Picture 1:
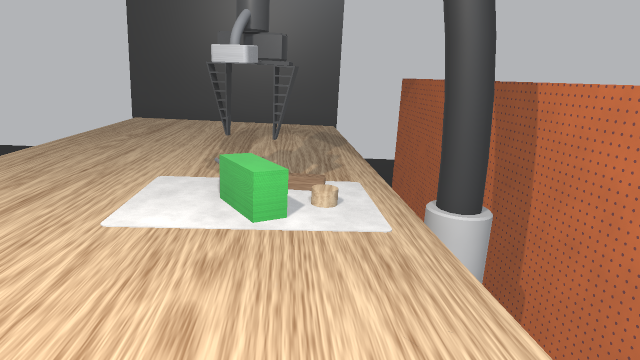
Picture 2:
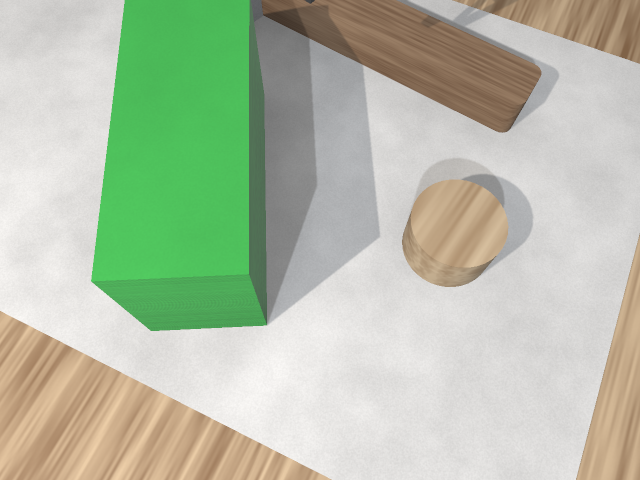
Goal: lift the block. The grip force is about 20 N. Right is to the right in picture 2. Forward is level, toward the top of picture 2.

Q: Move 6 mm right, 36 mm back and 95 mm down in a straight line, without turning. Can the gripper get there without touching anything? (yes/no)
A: no
